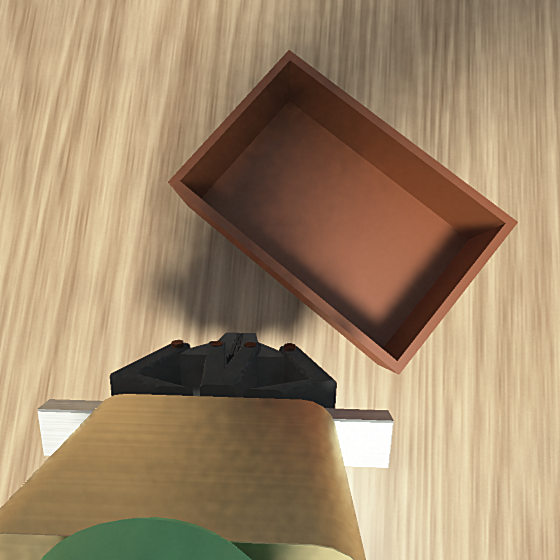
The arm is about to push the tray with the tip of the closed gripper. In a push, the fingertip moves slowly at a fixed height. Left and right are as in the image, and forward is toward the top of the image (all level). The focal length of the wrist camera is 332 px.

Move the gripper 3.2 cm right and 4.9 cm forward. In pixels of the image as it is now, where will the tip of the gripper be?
[310, 248]

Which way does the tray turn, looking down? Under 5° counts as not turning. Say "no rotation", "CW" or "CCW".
no rotation
